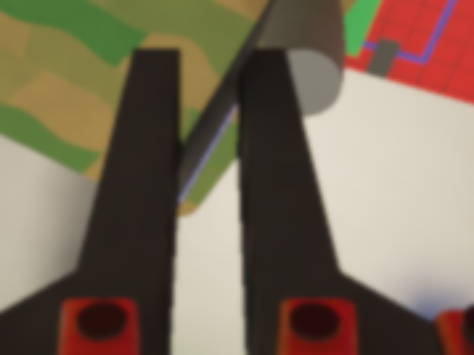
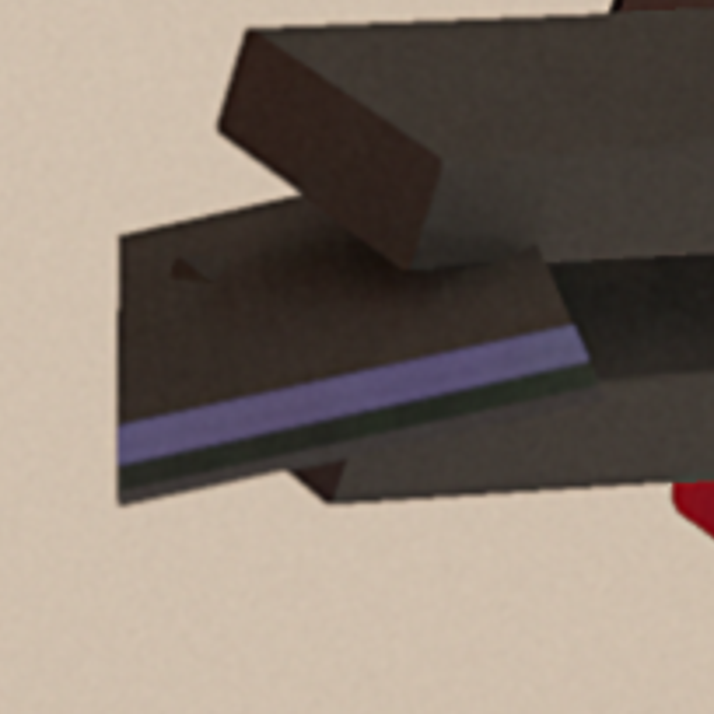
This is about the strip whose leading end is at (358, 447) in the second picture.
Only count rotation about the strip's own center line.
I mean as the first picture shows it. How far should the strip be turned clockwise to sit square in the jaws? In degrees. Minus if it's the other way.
-29
